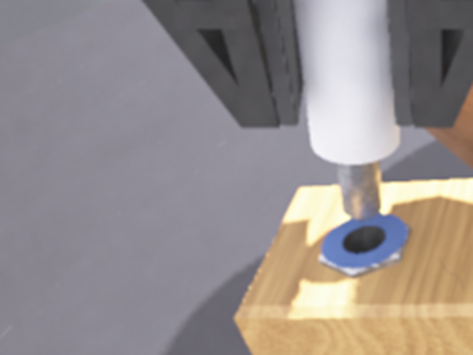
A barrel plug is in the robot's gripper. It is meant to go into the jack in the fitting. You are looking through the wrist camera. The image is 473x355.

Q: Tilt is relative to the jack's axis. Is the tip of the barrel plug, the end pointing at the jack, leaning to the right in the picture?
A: No

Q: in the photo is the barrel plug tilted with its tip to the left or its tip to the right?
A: left

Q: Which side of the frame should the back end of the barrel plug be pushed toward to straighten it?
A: Left

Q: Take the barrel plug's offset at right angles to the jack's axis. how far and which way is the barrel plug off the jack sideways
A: 0.9 mm right

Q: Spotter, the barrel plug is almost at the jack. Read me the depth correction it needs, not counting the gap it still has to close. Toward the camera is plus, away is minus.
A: +3.1 mm

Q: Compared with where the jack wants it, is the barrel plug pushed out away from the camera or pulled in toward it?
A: Pushed out

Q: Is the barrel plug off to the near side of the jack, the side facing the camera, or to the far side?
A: far
